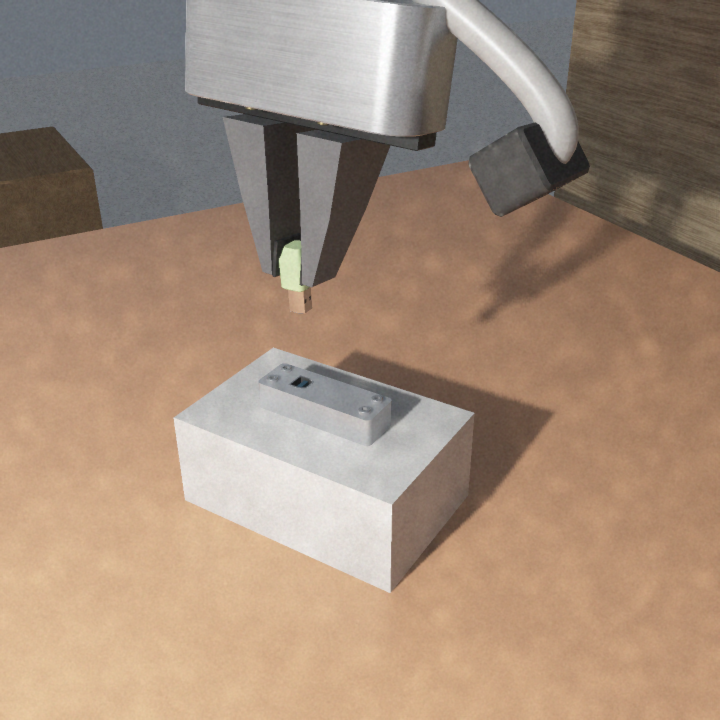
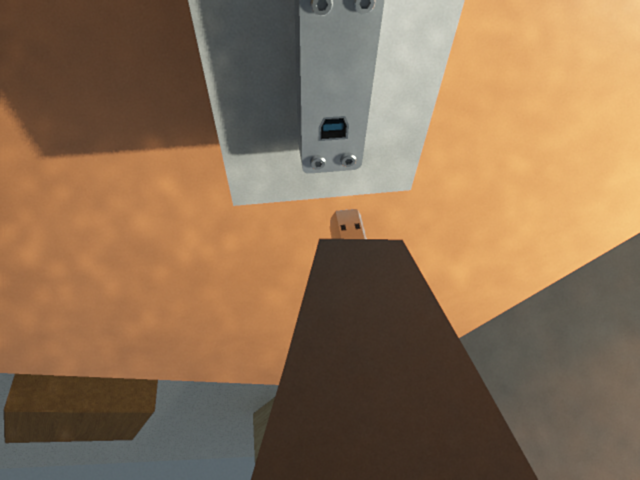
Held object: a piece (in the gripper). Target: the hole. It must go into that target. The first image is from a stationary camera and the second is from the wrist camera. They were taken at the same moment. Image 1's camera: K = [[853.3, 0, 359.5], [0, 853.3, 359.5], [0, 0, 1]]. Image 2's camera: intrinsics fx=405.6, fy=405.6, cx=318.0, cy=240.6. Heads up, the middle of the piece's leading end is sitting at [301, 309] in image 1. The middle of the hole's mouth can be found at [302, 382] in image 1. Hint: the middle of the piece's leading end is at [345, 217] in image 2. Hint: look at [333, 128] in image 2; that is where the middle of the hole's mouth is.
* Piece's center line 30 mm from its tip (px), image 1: [296, 246]
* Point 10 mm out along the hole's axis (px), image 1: [301, 364]
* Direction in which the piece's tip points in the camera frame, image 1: [0.04, 0.87, 0.49]
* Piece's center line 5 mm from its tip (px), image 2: [348, 233]
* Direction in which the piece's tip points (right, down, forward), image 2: [-0.14, -0.82, 0.56]
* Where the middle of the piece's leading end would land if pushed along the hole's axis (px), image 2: [324, 130]
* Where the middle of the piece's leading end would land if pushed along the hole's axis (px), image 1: [305, 379]

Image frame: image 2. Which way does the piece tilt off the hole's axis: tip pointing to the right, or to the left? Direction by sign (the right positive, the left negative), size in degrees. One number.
1

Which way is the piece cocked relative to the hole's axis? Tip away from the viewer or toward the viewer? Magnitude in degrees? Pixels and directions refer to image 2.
Toward, 3 degrees

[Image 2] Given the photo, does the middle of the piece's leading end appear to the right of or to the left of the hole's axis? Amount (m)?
Left, 0.0029 m

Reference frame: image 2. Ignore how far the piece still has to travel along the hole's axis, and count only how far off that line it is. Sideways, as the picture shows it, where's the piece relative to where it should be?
Too far left

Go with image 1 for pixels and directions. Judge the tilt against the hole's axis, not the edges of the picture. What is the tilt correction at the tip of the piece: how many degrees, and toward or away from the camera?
2° away from the camera

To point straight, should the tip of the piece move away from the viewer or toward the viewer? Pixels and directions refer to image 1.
away
